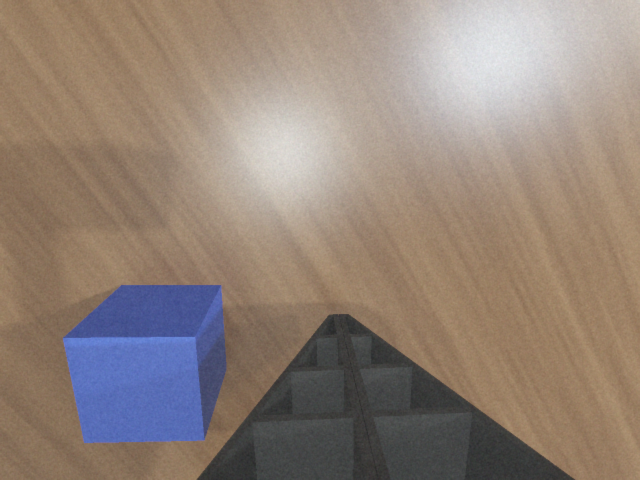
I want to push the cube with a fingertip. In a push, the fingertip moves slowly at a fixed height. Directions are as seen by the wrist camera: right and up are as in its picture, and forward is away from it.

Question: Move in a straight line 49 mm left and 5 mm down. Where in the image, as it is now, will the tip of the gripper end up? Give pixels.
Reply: [200, 345]

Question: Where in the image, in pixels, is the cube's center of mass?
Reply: [159, 356]

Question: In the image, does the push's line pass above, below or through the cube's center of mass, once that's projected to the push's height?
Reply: Through it

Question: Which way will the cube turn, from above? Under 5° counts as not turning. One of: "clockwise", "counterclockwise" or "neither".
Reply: neither
